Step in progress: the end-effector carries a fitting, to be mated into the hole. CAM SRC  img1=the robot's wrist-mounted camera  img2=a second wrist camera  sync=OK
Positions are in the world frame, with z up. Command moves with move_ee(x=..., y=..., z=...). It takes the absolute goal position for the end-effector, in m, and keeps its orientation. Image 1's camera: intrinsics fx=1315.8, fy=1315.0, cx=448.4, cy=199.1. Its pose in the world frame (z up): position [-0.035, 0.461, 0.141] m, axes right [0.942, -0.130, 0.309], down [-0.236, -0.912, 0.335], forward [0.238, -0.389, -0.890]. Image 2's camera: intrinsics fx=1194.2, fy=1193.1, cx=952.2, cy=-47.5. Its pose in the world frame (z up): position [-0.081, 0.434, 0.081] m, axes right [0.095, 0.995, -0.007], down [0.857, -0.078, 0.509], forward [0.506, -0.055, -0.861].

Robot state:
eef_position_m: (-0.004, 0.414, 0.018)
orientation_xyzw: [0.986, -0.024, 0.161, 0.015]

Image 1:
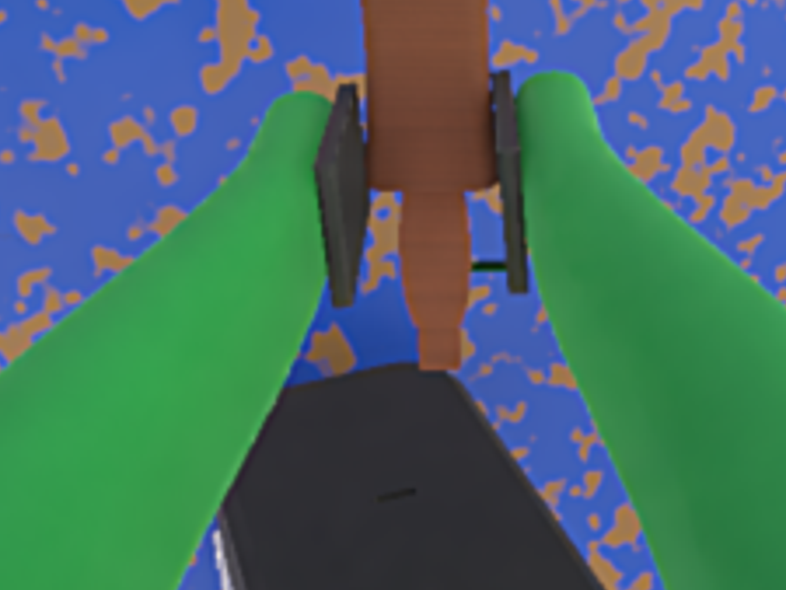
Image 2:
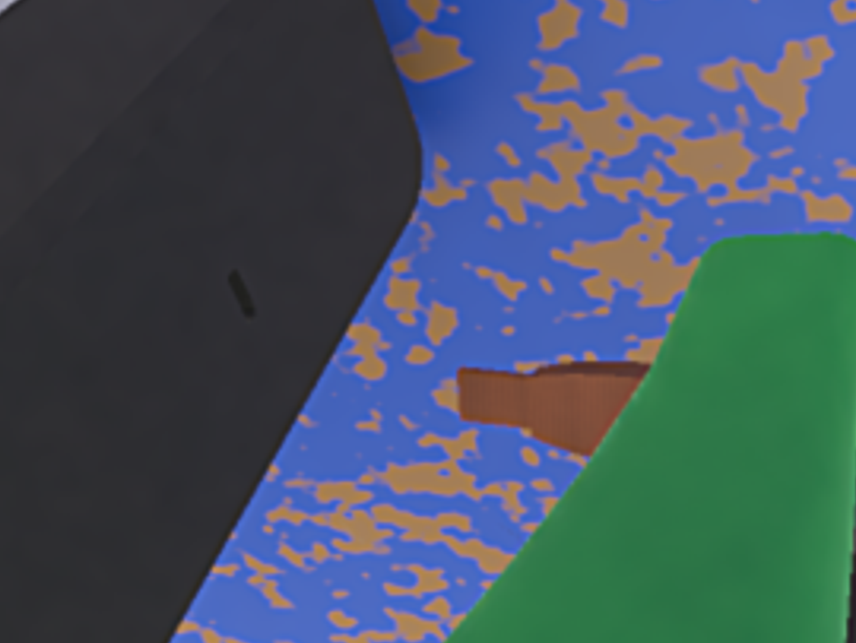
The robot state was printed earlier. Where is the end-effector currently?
(-0.004, 0.414, 0.018)
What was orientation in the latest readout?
[0.986, -0.024, 0.161, 0.015]
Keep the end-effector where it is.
move_ee(x=-0.004, y=0.414, z=0.018)
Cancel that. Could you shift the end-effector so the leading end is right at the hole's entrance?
move_ee(x=-0.011, y=0.395, z=0.012)
